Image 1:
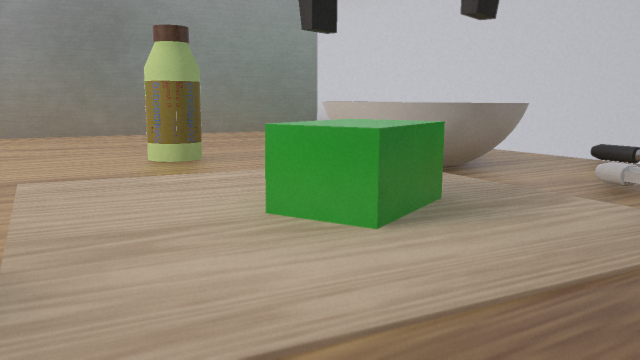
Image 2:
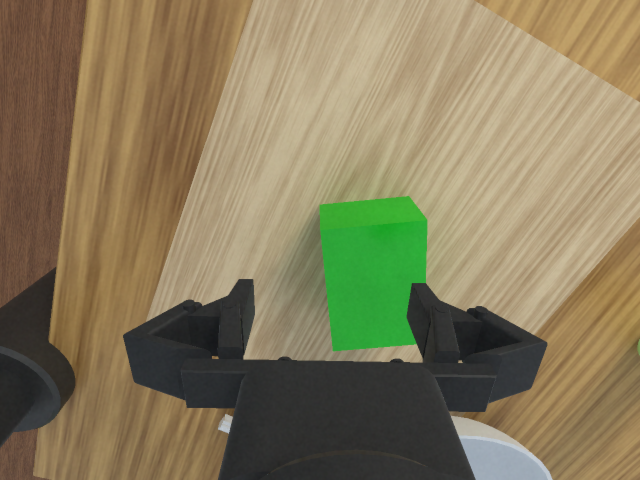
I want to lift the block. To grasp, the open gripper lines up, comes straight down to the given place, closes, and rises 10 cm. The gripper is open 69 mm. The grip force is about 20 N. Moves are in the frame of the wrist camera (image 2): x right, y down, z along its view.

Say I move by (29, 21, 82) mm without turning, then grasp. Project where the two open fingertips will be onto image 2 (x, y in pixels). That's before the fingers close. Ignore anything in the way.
(319, 309) and (422, 311)

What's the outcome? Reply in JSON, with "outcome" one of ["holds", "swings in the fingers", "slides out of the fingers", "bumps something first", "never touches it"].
{"outcome": "holds"}

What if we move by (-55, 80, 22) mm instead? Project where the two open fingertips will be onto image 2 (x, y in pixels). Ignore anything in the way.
(152, 449) and (289, 451)

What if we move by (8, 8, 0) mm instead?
(272, 316) and (427, 319)

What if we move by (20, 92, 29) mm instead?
(302, 463) and (432, 465)

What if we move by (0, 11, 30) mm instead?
(264, 308) and (394, 311)
